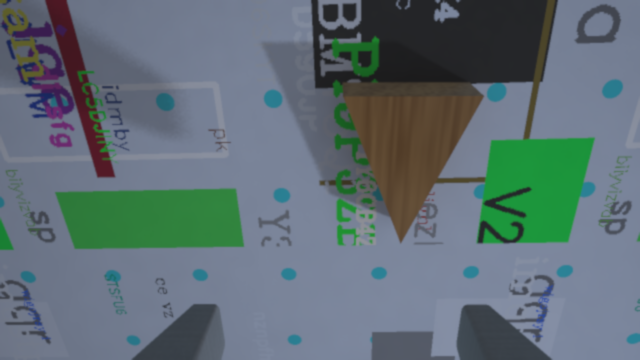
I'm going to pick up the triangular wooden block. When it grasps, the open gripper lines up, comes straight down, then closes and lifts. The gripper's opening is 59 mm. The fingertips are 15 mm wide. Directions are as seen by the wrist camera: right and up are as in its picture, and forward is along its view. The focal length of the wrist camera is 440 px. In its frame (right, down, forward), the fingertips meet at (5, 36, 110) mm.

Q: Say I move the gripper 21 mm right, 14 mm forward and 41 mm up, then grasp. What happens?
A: A finger catches its edge, and pushes it aside.

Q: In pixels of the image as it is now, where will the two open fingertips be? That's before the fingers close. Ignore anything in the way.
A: (308, 164) and (519, 162)

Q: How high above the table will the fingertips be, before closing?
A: 19 mm

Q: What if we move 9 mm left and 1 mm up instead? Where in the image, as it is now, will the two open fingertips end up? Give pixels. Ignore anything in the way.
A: (184, 321) and (420, 323)

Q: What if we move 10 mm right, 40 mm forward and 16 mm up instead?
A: (277, 239) and (450, 239)

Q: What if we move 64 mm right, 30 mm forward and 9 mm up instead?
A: (443, 266) and (633, 266)

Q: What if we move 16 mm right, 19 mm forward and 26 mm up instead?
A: (290, 215) and (493, 214)

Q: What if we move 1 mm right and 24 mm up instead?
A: (224, 229) and (461, 228)
